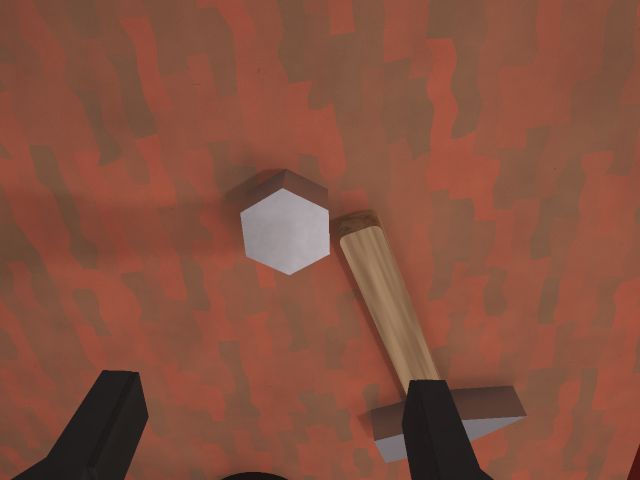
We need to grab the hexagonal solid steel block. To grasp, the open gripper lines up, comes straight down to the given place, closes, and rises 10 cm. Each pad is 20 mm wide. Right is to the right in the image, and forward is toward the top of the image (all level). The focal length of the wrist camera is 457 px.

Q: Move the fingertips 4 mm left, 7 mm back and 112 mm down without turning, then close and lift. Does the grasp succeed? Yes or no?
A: No

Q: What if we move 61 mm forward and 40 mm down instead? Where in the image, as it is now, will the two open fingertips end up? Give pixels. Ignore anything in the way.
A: [150, 165] and [402, 174]

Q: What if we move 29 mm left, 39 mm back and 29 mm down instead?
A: [116, 406] and [315, 411]

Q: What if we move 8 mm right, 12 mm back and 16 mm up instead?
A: [159, 465] and [435, 472]

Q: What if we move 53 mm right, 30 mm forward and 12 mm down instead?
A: [314, 294] and [583, 303]
